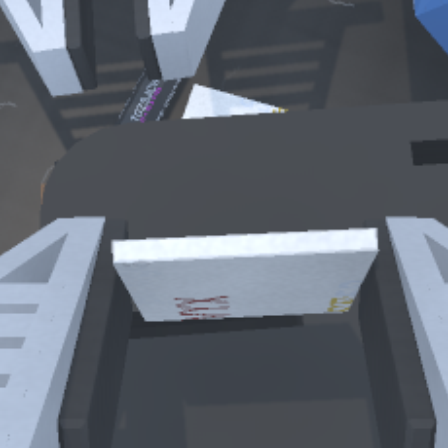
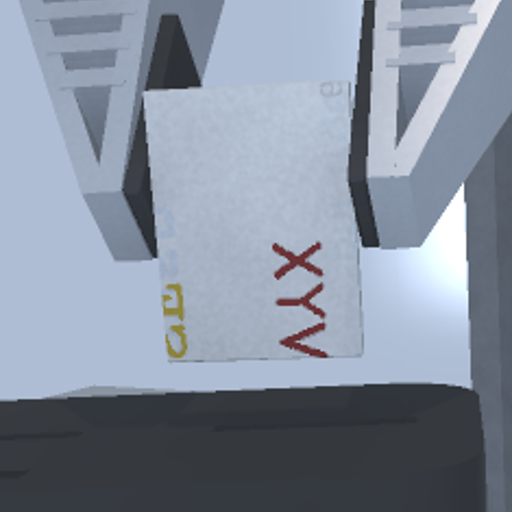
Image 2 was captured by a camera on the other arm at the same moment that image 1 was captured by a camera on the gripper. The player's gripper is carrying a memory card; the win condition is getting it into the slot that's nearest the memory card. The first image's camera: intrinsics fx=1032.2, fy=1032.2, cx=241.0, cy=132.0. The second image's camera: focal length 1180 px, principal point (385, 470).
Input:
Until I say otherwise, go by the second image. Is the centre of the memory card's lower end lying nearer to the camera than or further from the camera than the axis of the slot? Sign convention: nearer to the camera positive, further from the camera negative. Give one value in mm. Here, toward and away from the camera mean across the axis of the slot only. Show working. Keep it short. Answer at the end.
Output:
Lower end at (266, 358), slot at (314, 424)
Gap along the axis ≈ 8.4 mm
Pushed straight in, it lands at (271, 425)
Its miss has a component of 1.9 px further from the camera
Scale that way ≈ 1.61 px/mm
Offset = 1.9 / 1.61 = 1.2 mm
Final answer: -1.2

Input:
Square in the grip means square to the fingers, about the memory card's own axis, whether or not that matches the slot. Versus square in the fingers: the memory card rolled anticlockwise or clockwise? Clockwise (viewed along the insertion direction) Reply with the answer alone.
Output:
anticlockwise

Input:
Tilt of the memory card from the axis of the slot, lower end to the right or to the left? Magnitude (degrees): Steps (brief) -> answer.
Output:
Lower end at (266, 358)
30 mm back along its center line: (247, 103)
If it were straight, that would be at (245, 103)
The difference has a component of 1.8 px to the right
At about 8.64 px/mm, that's 1.8 / 8.64 = 0.2 mm
Its top leans asin(0.2 / 30) = 0° that way
Final answer: 0 degrees

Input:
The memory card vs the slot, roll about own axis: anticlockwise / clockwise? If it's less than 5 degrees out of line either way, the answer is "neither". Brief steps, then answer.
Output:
Across its lower end, its midline runs from (170, 361) to (363, 355)
Matched to the slot, that would run from (169, 362) to (363, 354)
So it's rolled about 2° clockwise
Final answer: neither

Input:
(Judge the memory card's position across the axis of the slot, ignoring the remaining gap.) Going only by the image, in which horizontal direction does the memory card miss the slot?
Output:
Leftward

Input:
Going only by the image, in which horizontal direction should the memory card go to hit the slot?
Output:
Rightward
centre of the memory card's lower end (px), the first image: (246, 308)
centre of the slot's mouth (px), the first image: (203, 320)
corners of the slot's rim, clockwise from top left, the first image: (103, 314), (301, 299), (303, 325), (104, 341)
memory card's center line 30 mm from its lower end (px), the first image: (245, 250)
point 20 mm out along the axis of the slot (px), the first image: (196, 289)
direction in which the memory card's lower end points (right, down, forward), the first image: [0.01, 0.34, 0.94]
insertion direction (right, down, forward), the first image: [0.00, 0.34, 0.94]
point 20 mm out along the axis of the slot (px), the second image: (302, 261)
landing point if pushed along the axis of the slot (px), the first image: (246, 320)

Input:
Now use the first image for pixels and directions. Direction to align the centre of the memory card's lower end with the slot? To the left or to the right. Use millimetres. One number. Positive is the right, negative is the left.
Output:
-5.4

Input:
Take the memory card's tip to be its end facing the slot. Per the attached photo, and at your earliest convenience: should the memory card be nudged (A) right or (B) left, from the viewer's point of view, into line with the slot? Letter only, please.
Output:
B
